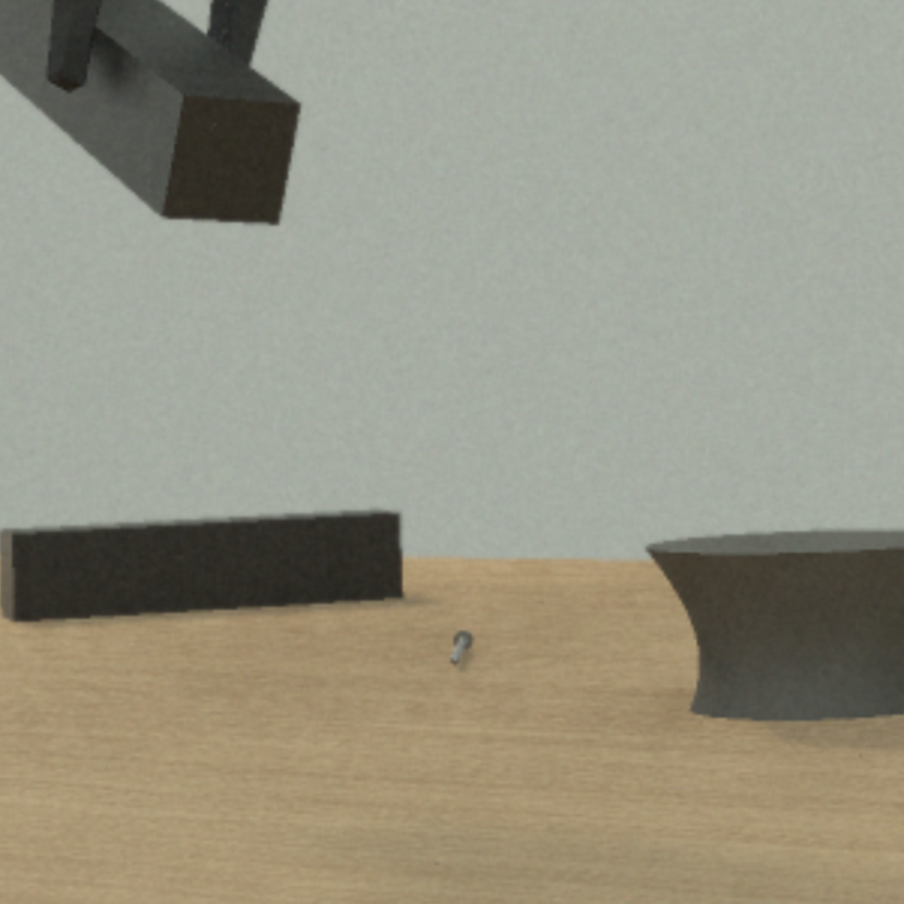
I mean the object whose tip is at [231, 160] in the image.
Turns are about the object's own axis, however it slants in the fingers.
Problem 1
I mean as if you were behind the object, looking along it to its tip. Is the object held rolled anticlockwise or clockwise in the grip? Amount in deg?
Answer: 19.5° clockwise
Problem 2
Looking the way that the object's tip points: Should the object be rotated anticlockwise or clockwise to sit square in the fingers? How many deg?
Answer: 19.5° anticlockwise
